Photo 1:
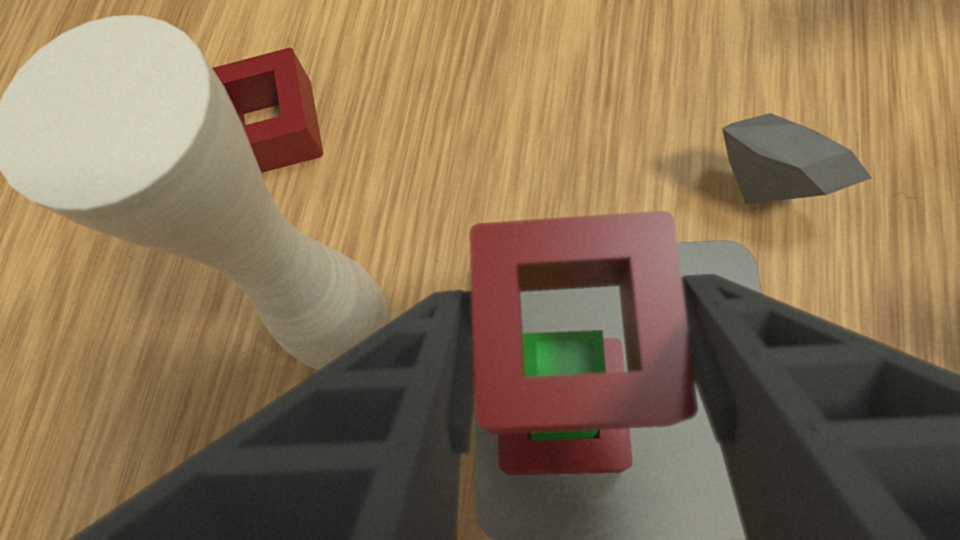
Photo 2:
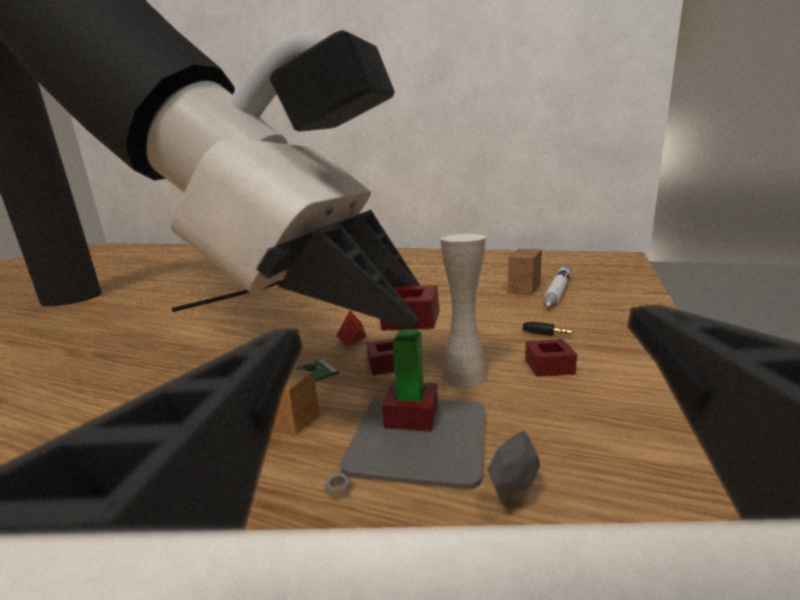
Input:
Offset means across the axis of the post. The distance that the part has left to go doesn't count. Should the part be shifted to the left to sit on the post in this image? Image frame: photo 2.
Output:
Yes
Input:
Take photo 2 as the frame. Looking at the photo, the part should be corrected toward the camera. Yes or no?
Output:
No
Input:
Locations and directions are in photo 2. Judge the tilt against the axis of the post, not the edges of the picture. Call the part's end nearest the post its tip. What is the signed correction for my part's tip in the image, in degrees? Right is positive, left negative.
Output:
-3°
